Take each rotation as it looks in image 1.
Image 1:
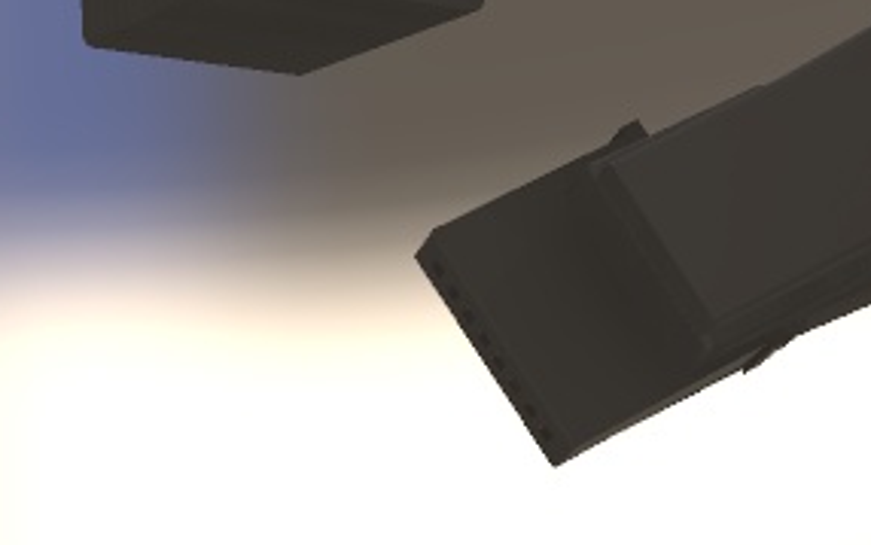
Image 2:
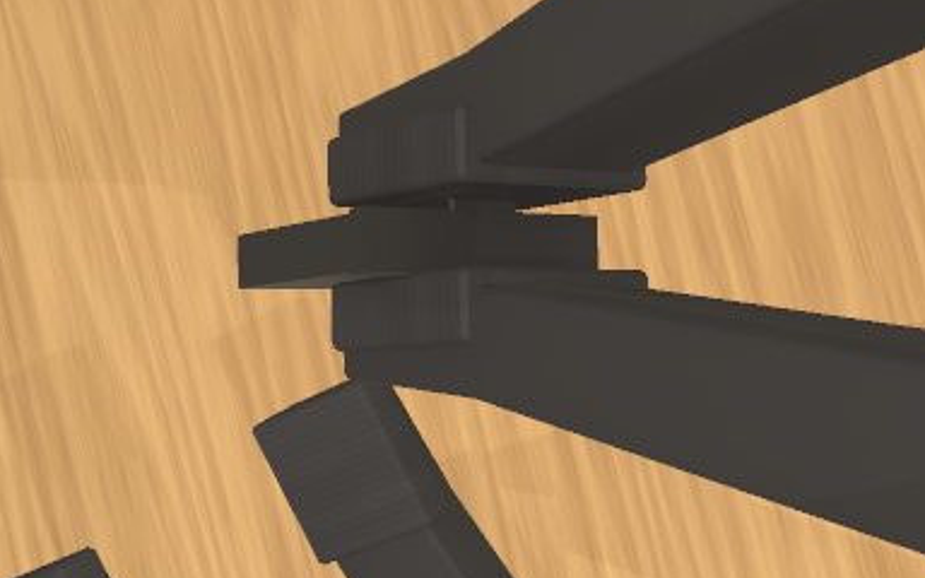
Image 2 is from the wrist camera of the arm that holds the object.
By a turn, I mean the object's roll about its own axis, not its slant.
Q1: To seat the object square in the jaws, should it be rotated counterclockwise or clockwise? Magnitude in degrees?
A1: 0°

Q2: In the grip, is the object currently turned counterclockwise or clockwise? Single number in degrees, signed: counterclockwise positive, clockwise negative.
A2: 0
